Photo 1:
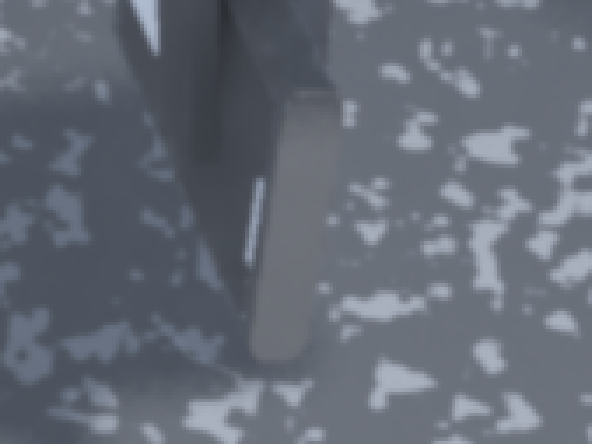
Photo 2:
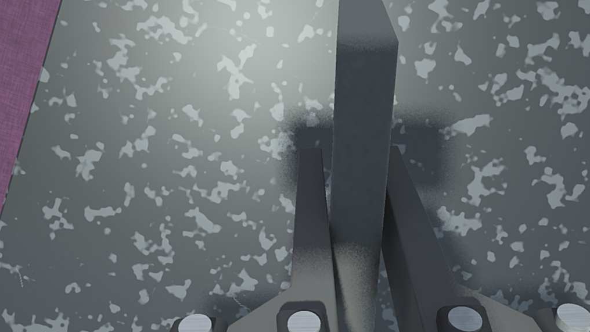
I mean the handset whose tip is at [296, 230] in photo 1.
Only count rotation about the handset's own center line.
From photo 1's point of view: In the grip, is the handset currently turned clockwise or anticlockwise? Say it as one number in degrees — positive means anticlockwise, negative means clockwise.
-5
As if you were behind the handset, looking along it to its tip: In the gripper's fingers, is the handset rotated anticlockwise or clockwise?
anticlockwise
